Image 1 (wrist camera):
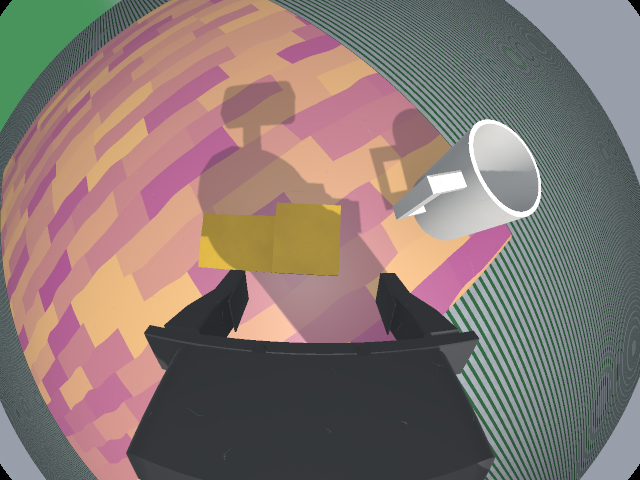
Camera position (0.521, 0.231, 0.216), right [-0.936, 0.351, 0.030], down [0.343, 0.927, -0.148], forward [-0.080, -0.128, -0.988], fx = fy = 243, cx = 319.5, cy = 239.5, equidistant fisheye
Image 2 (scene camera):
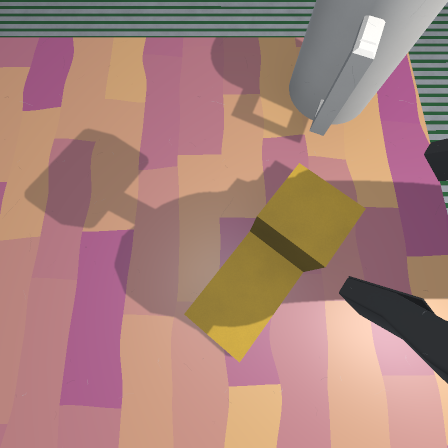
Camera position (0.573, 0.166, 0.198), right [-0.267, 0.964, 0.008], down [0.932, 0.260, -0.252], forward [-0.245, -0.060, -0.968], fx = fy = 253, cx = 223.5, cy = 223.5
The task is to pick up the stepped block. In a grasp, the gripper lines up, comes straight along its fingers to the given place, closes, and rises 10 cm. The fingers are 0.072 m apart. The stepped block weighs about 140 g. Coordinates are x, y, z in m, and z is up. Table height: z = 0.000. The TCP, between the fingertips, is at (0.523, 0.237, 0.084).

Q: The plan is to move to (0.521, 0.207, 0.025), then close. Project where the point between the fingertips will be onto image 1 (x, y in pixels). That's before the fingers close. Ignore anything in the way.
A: (301, 246)

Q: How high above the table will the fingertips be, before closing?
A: 0.025 m

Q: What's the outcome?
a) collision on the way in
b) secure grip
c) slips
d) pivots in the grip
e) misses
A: b
